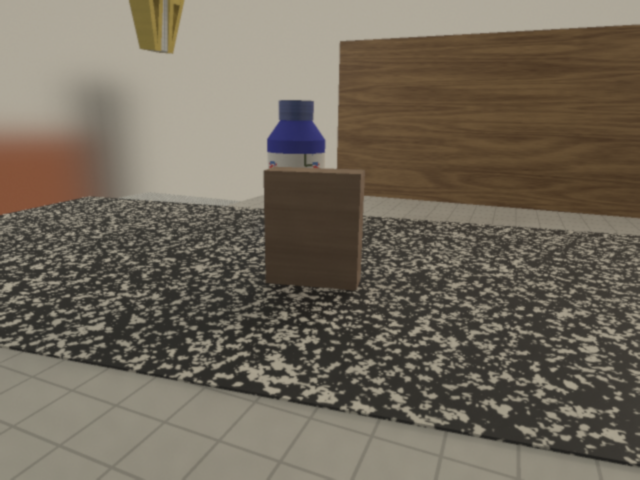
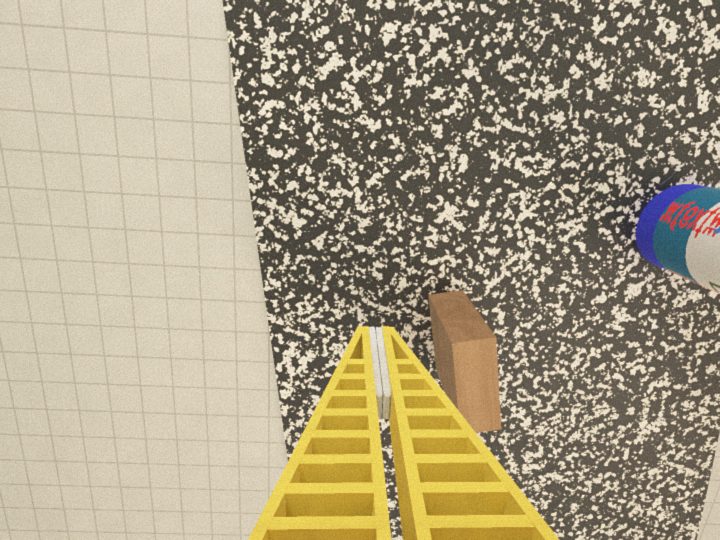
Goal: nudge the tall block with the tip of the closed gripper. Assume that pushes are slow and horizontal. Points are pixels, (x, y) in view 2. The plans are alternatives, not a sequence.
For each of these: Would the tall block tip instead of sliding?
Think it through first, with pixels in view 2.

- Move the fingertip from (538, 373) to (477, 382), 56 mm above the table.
Center of mass: (461, 356)
The push is 56 mm up, and the edge of the base is 10 mm past the center of mass.
Tipping takes table friction over about 0.2, and most tables have more.
Answer: Yes.

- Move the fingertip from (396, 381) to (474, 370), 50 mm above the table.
Center of mass: (461, 356)
The push is 50 mm up, and the edge of the base is 10 mm past the center of mass.
Tipping takes table friction over about 0.2, and most tables have more.
Answer: Yes.

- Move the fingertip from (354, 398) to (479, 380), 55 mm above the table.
Center of mass: (461, 356)
The push is 55 mm up, and the edge of the base is 10 mm past the center of mass.
Tipping takes table friction over about 0.2, and most tables have more.
Answer: Yes.
